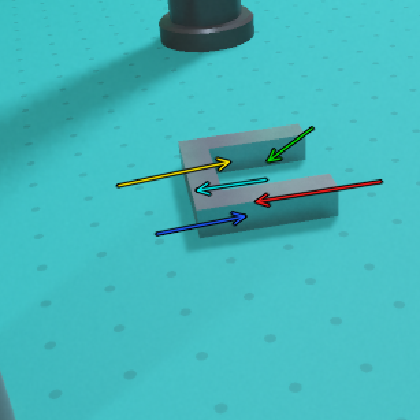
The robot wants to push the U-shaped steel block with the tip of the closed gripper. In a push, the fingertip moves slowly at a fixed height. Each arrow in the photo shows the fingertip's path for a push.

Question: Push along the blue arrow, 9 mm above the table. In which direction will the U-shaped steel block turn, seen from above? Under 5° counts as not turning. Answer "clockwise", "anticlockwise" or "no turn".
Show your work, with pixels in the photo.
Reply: The push goes from (157, 234) to (244, 216).
In the photo, it goes mostly right.
The center of mass is at (240, 178).
The push's line passes below the center of mass.
Pushing right, below the center of mass, turns it counterclockwise.
Answer: anticlockwise
